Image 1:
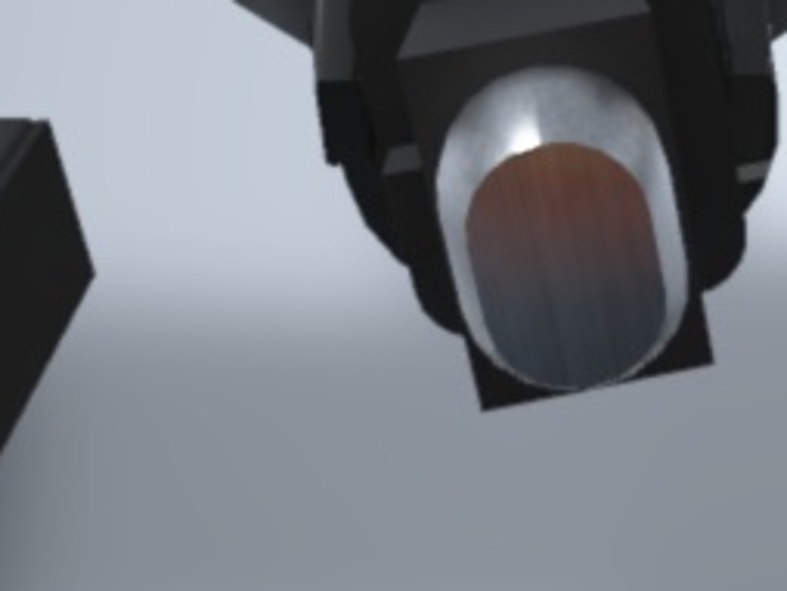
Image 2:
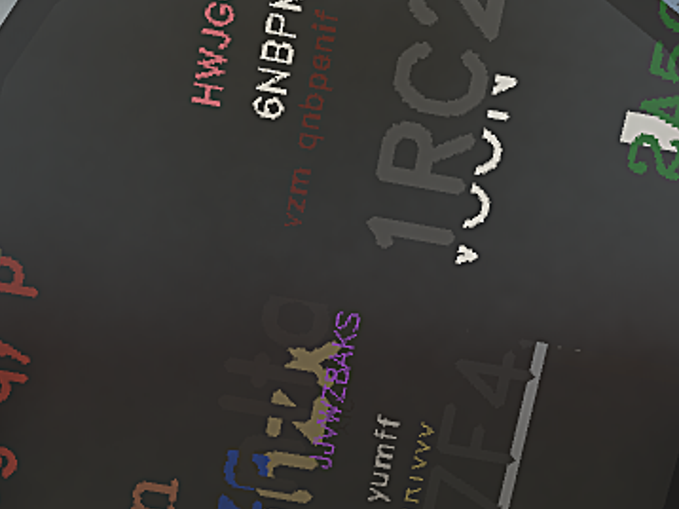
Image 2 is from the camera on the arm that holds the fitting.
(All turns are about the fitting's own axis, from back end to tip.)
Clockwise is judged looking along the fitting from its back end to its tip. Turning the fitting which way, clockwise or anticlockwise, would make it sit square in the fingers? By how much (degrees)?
anticlockwise, 10°

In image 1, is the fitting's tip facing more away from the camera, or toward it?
toward

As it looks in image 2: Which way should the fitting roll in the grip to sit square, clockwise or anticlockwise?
anticlockwise

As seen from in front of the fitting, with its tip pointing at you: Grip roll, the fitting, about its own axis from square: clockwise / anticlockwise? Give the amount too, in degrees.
anticlockwise, 10°
